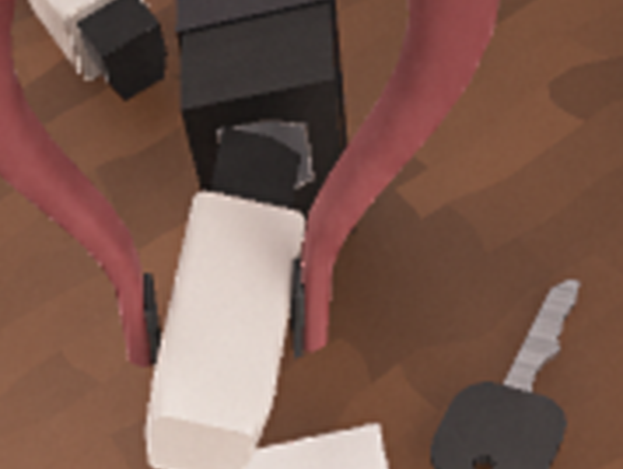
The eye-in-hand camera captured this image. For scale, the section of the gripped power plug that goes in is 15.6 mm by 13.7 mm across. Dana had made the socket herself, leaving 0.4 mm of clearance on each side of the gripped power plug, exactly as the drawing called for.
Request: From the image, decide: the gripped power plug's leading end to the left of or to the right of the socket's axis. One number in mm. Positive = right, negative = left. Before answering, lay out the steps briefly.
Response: Tip at (256, 169), socket at (267, 160)
Gap along the axis ≈ 7.5 mm
Pushed straight in, it lands at (255, 136)
Its miss has a component of 11.0 px left
Scale that way ≈ 5.68 px/mm
Offset = 11.0 / 5.68 = 1.9 mm
Answer: -1.9
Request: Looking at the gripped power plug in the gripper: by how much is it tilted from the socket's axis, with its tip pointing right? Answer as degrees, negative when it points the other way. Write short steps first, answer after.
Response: Tip at (256, 169)
50 mm back along its center line: (204, 421)
If it were straight, that would be at (259, 414)
The difference has a component of 55.6 px left
At about 6.38 px/mm, that's 55.6 / 6.38 = 8.7 mm
Its tail end leans asin(8.7 / 50) = 10° that way, so its tip points right
Answer: 10
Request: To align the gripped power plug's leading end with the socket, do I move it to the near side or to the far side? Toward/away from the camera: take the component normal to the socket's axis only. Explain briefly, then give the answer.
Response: Tip at (256, 169), socket at (267, 160)
Gap along the axis ≈ 7.5 mm
Pushed straight in, it lands at (255, 136)
Its miss has a component of 25.5 px to the near side
Scale that way ≈ 4.66 px/mm
Offset = 25.5 / 4.66 = 5.5 mm
Answer: far side
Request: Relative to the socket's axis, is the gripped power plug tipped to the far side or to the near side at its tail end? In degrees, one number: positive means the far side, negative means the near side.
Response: 3
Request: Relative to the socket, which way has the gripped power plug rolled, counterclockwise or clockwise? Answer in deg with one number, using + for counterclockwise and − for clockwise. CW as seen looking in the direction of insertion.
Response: -19
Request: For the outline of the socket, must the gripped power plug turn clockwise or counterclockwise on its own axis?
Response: counterclockwise
